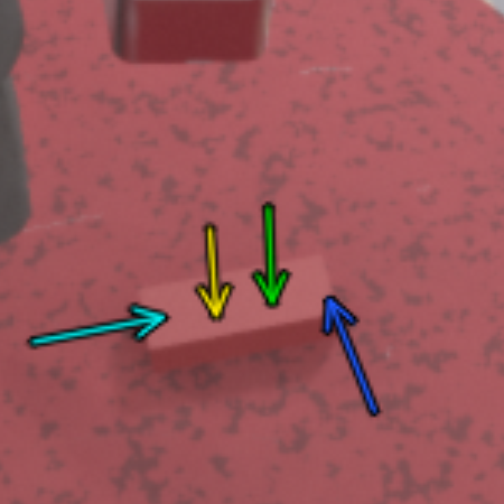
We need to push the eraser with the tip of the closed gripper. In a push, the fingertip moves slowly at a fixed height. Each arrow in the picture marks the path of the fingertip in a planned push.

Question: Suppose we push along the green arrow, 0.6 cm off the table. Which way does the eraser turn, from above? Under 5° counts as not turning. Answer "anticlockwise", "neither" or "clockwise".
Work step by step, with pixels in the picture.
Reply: The push goes from (268, 207) to (272, 301).
In the picture, it goes mostly down.
The center of mass is at (238, 313).
The push's line passes right of the center of mass.
Pushing down, right of the center of mass, turns it clockwise.
Answer: clockwise
